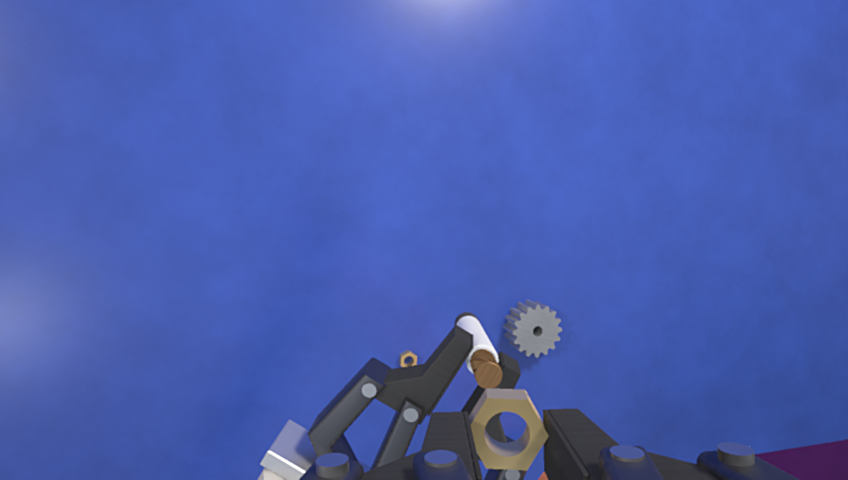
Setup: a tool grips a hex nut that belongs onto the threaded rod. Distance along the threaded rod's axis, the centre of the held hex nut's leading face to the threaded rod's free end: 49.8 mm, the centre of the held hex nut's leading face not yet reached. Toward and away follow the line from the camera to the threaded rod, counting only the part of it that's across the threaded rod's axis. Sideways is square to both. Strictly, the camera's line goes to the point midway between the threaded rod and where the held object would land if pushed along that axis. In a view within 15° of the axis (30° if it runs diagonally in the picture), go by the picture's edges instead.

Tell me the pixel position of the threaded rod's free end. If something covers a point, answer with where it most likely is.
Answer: (488, 375)
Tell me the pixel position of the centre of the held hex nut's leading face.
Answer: (504, 421)
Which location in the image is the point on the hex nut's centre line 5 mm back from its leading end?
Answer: (506, 430)
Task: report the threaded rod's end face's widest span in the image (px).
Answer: 27
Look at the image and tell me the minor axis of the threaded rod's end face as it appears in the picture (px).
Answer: 27
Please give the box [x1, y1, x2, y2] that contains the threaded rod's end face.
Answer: [475, 362, 502, 389]
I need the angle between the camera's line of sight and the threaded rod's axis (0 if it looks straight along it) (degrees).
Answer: 16
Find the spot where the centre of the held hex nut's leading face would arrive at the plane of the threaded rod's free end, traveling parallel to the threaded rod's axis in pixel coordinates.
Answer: (479, 359)
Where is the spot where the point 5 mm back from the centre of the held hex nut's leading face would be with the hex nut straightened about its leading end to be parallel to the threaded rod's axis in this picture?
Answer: (508, 431)
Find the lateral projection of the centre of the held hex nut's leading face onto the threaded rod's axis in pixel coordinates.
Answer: (518, 445)
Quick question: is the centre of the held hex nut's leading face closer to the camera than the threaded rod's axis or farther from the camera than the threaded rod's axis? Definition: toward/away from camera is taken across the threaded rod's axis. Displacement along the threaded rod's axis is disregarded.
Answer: Closer
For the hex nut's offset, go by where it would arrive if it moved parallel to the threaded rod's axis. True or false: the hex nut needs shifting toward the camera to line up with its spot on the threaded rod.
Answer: False
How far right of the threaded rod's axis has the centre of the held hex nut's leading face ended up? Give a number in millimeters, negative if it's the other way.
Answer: -0.7
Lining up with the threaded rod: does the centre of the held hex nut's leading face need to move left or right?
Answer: Right
